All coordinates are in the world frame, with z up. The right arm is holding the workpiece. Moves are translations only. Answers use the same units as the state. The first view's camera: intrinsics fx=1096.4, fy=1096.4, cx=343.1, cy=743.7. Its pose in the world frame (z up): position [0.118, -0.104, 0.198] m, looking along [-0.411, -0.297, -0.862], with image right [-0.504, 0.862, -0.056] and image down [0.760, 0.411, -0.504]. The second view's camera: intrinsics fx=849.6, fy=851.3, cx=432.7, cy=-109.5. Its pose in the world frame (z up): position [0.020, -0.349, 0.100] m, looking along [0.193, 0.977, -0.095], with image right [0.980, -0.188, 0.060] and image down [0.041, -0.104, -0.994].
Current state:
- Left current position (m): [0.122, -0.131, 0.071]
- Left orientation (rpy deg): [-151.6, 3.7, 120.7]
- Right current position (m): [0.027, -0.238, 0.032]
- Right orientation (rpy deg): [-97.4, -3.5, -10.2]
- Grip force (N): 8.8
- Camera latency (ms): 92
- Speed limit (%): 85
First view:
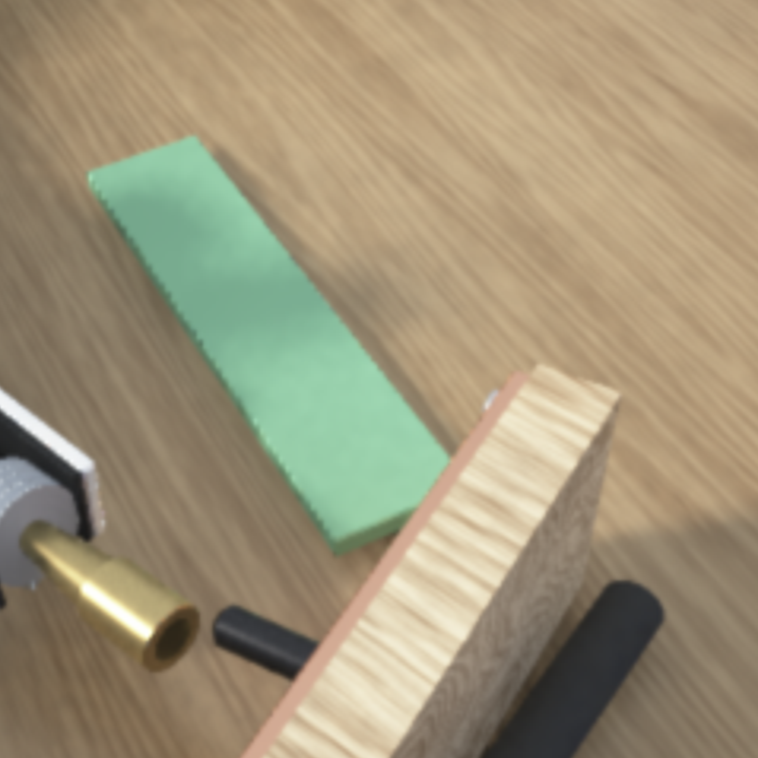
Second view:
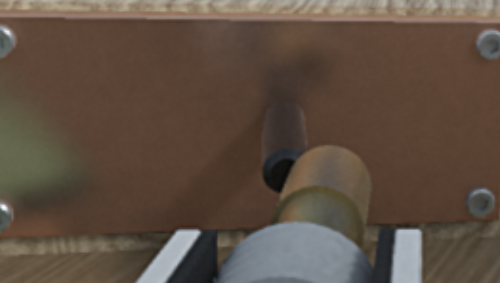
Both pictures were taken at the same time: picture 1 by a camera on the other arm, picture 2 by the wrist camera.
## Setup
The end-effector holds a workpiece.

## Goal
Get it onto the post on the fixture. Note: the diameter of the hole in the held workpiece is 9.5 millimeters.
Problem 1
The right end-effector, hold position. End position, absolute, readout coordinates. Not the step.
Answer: [0.027, -0.238, 0.032]
